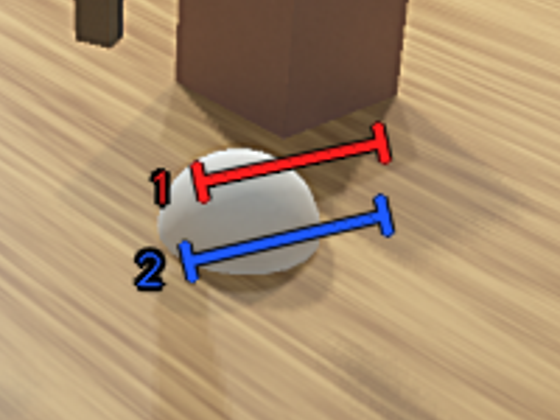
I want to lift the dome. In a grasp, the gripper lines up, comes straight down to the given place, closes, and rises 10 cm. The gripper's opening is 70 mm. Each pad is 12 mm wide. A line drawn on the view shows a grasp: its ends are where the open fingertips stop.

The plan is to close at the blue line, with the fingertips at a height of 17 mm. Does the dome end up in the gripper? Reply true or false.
false
